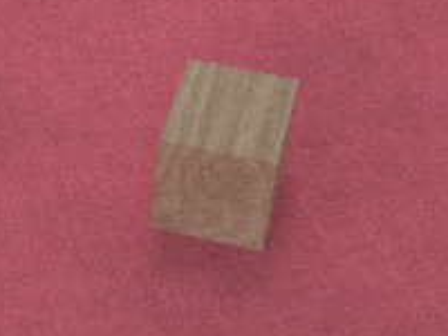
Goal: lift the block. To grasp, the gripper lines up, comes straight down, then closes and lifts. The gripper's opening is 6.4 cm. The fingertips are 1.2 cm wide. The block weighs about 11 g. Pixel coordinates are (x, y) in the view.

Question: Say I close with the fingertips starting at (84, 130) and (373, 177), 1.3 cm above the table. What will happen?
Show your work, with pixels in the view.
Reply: Way in: clear.
The fingers overlap it by 1.3 cm from their tips.
Width at the pads: 2.5 cm
Once gripped, the pads press on it head-on.
Weight: about 11 g
Center of mass: (225, 153), 0.0 cm horizontally from the middle of where it's gripped
The pads can hold that.
Answer: It's held firmly, and lifts cleanly.
